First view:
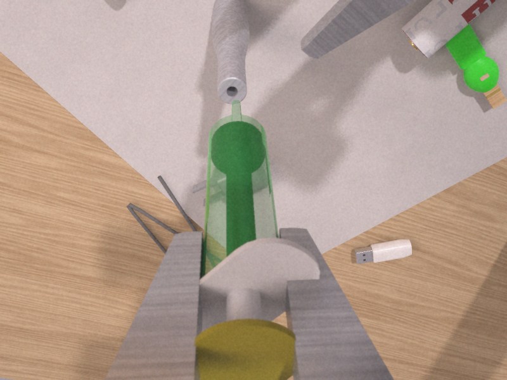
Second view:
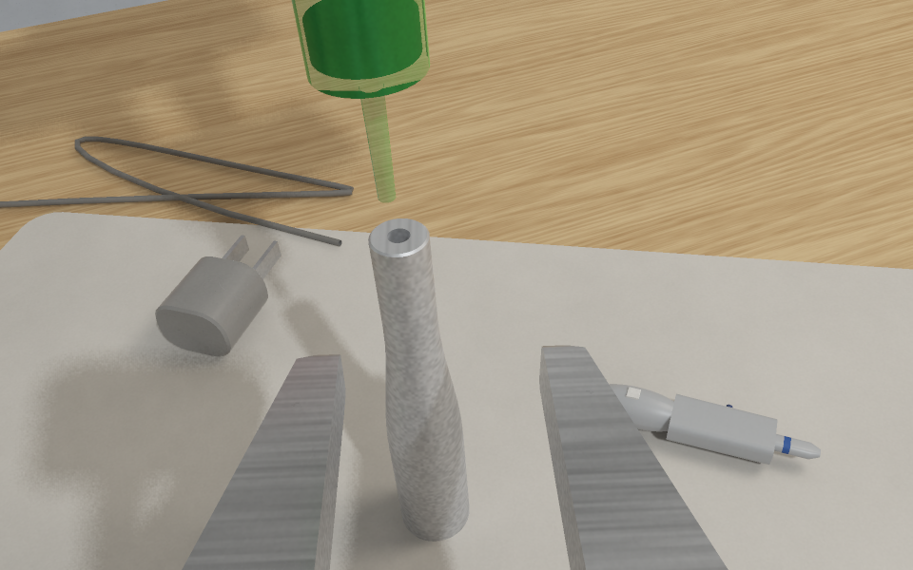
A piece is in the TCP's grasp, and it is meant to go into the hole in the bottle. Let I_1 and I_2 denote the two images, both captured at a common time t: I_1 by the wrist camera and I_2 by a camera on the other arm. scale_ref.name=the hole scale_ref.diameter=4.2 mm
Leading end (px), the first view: (236, 103)
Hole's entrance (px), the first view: (232, 91)
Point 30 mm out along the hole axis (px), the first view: (233, 134)
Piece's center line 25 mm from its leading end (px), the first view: (237, 141)
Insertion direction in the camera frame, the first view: [-0.04, -0.62, 0.78]
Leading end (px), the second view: (386, 197)
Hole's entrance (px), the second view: (398, 235)
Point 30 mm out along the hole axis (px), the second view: (377, 82)
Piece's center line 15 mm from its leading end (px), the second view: (375, 119)
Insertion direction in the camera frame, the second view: [0.06, 0.74, 0.67]
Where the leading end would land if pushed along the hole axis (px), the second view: (392, 238)
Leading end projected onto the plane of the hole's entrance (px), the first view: (235, 91)
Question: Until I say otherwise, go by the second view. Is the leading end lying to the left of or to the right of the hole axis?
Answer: Left
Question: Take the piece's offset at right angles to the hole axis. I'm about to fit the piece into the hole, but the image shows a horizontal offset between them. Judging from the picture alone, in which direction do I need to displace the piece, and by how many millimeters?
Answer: Right, 1 mm.
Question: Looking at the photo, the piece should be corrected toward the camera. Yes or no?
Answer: No
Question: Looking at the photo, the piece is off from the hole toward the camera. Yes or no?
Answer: Yes
